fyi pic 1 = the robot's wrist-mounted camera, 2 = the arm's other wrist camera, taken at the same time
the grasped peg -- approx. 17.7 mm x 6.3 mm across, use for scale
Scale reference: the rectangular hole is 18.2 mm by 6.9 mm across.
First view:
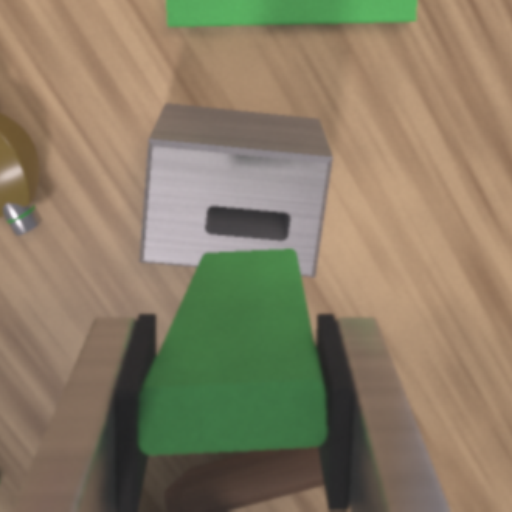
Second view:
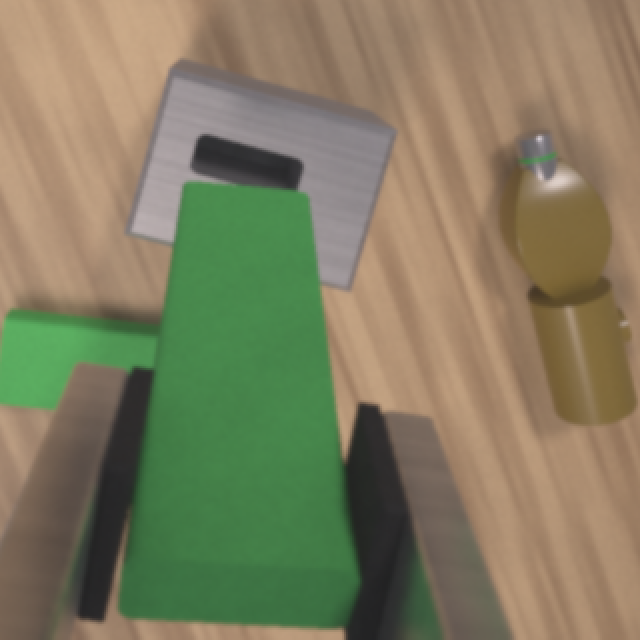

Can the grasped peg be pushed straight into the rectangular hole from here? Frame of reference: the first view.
No. Tilt the grasped peg's rear end 15.9 degrees away from the camera, pivoting on its tip. Turn it 8.9 degrees clockwise, as seen from its rear end. Move the grasped peg 1.7 mm away from the camera. Then slide it straight in.

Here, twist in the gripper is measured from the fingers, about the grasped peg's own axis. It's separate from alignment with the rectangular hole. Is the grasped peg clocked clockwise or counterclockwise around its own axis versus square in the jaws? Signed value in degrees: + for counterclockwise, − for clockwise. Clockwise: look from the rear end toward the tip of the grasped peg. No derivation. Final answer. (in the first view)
3.5
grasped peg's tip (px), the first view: [249, 267]
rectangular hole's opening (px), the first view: [247, 223]
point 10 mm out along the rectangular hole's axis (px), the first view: [247, 245]
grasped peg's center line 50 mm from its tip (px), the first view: [236, 378]
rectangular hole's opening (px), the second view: [247, 166]
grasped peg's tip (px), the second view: [244, 206]
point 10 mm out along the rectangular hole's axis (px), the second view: [248, 177]
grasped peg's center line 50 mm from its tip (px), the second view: [240, 497]
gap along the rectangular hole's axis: 21.8 mm
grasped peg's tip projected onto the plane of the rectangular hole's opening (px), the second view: [243, 175]
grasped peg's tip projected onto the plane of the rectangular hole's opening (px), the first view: [249, 216]

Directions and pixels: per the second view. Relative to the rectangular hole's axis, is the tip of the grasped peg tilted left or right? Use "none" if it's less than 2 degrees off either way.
none

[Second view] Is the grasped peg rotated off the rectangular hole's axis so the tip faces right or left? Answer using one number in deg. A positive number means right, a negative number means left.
1.0

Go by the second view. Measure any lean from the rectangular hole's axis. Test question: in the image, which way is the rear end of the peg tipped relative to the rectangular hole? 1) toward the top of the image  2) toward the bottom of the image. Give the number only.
2
